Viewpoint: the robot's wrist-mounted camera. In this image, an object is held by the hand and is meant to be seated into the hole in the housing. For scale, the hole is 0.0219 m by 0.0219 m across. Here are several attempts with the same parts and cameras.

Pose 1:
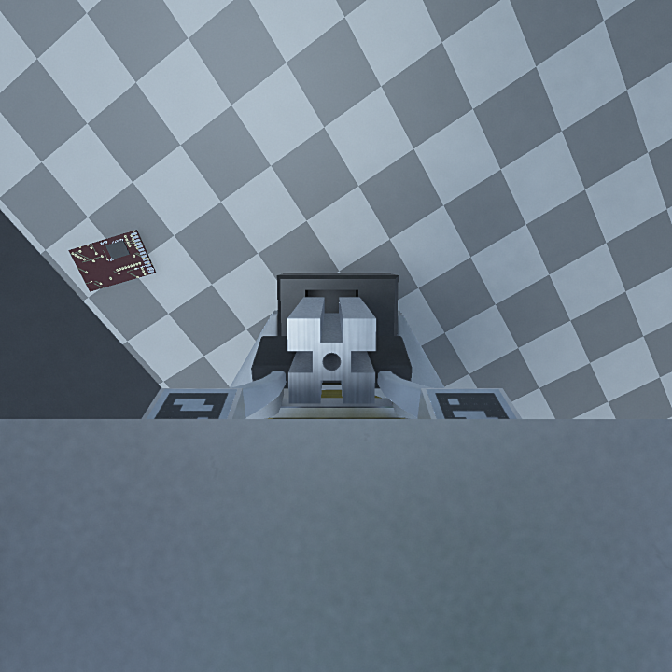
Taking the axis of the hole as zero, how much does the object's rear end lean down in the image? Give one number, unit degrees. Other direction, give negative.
0.0
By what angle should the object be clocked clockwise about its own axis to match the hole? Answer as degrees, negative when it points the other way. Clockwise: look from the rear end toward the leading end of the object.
0.0
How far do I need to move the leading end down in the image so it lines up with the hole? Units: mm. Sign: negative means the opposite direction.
0.0
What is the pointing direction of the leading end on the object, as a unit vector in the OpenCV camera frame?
[0.00, -0.18, 0.98]

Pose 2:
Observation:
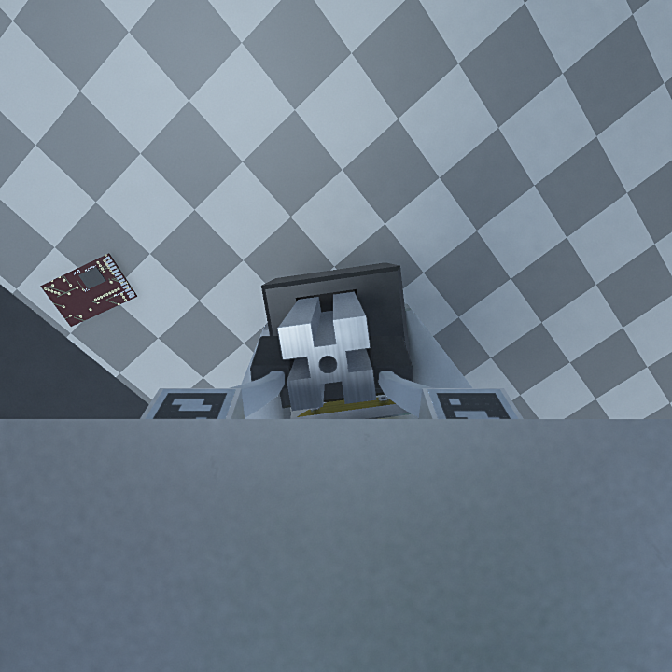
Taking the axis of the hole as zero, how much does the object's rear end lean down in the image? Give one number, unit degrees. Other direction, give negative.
0.1
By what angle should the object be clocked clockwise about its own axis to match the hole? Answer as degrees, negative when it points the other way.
0.0
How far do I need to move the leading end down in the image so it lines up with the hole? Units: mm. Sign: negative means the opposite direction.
0.2
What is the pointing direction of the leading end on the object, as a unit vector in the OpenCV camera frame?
[0.00, -0.20, 0.98]

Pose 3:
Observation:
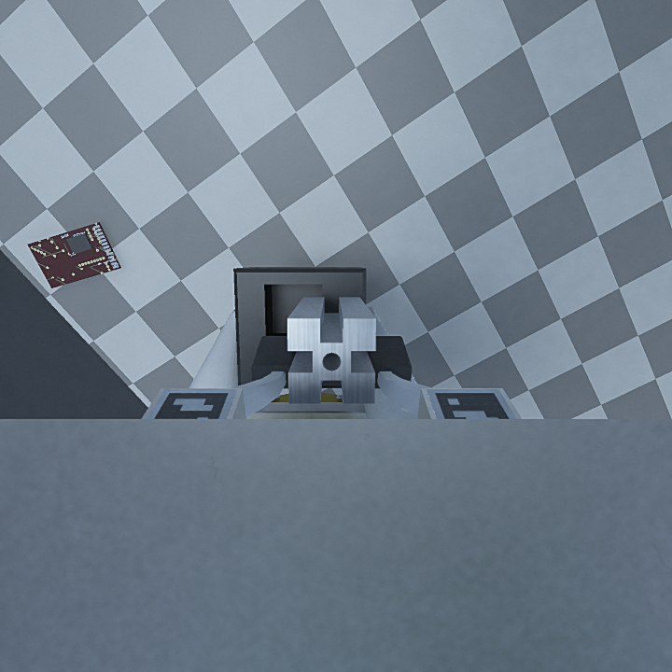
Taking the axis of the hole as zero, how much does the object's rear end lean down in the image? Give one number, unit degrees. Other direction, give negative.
0.0
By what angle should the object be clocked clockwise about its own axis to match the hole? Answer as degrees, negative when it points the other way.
0.0
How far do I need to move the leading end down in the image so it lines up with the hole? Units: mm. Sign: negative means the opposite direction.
-3.1
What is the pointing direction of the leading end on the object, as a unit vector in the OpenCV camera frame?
[0.00, -0.18, 0.98]

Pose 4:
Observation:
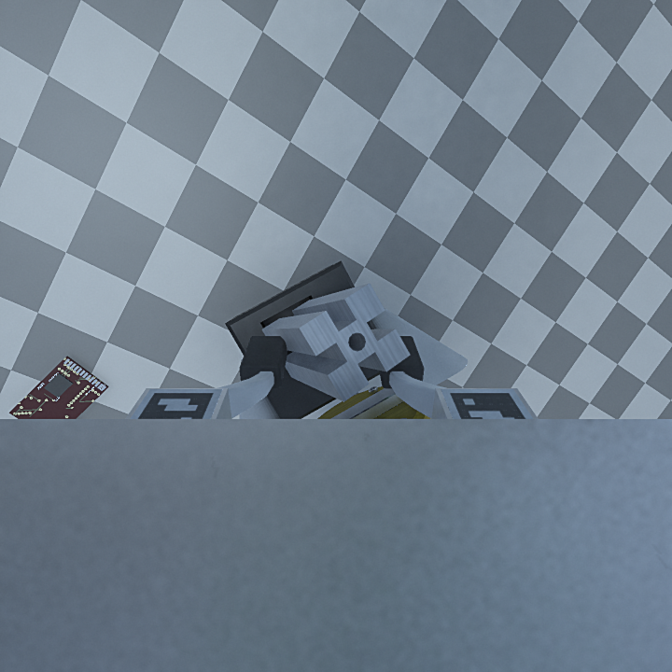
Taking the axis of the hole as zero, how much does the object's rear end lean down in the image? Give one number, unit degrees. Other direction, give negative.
-5.2
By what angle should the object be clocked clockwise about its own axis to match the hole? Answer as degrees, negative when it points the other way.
2.4
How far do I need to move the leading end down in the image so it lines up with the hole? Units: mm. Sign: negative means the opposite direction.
-0.6
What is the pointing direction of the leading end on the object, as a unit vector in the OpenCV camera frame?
[-0.30, -0.01, 0.95]

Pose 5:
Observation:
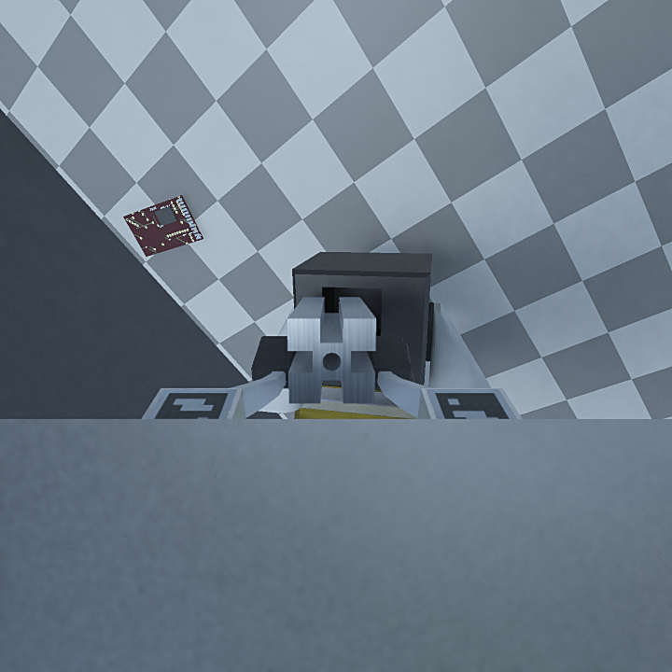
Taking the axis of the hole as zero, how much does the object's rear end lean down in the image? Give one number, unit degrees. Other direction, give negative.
-10.1
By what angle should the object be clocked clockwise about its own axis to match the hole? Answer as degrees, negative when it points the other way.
0.0
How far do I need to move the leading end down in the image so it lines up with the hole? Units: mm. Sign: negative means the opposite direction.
-1.6
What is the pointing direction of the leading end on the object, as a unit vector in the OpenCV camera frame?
[0.00, -0.18, 0.98]

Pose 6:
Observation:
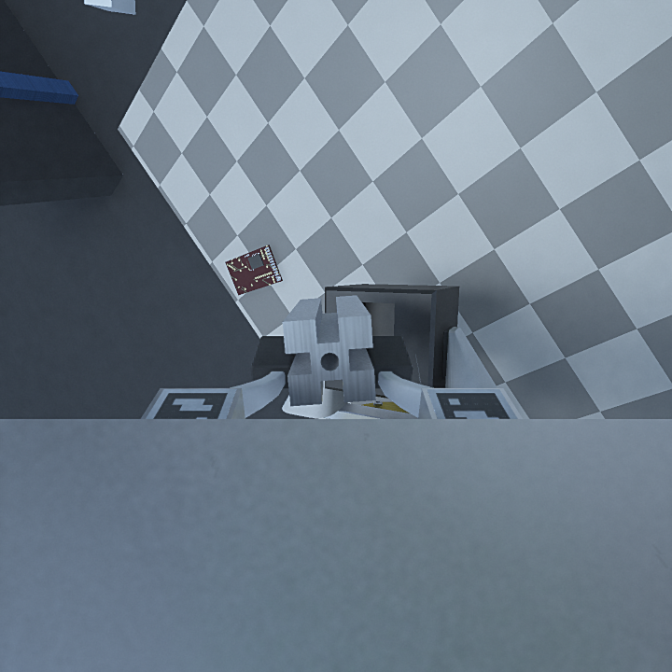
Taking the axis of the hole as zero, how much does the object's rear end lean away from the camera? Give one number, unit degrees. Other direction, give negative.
-26.9
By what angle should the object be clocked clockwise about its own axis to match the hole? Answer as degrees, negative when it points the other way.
4.2
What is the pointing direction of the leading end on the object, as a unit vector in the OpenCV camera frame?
[0.00, -0.18, 0.98]

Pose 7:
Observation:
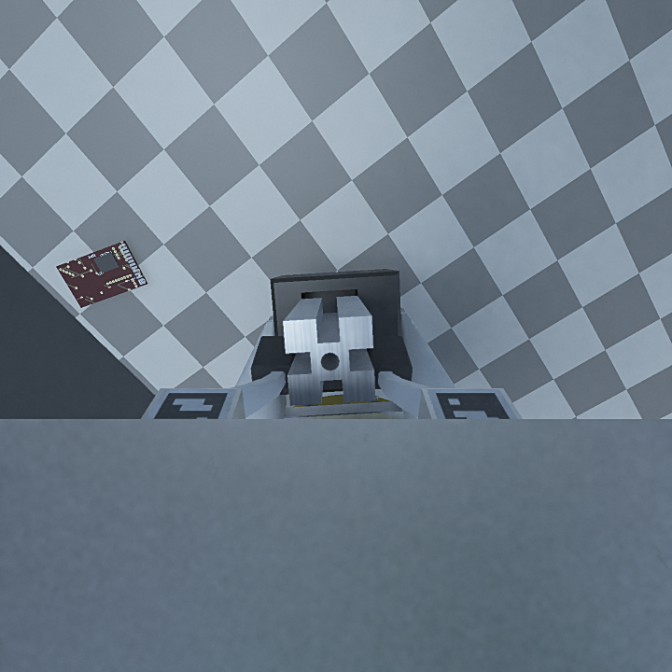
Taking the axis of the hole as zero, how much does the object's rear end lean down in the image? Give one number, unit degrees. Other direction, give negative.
0.0
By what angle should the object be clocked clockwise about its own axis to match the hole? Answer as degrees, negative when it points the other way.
0.0
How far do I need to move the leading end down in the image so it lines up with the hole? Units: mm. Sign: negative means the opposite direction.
-0.4
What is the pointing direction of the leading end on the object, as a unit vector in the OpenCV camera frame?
[0.00, -0.18, 0.98]

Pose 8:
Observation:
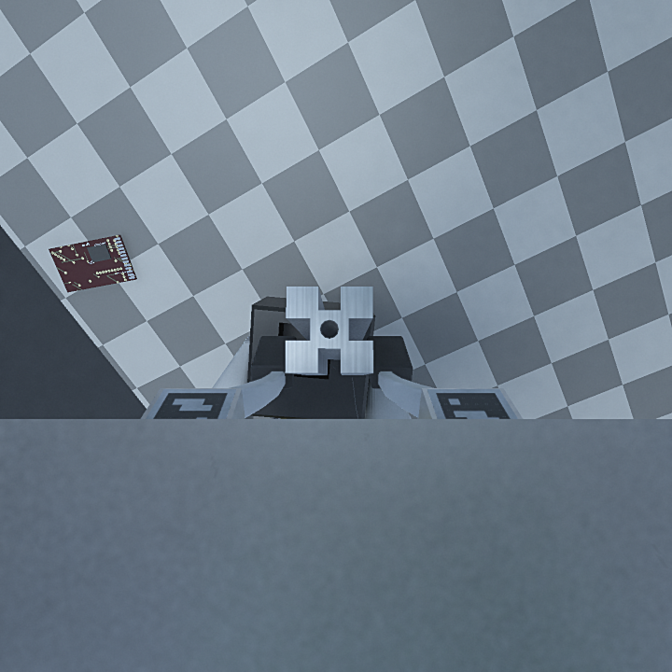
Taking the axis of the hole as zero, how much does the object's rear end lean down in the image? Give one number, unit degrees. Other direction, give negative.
-15.8
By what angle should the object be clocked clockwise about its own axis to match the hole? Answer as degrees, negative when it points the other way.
5.0
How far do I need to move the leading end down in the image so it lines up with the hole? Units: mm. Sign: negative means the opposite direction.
5.5
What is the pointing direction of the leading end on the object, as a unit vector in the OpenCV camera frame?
[0.03, 0.10, 0.99]
